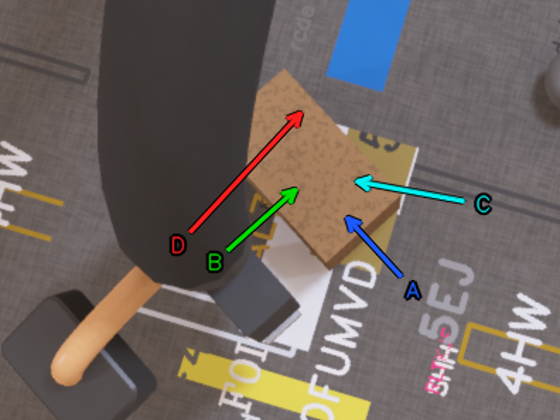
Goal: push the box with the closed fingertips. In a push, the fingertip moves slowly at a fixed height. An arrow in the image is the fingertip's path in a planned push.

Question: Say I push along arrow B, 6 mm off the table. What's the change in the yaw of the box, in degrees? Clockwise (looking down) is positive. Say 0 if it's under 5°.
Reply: 0
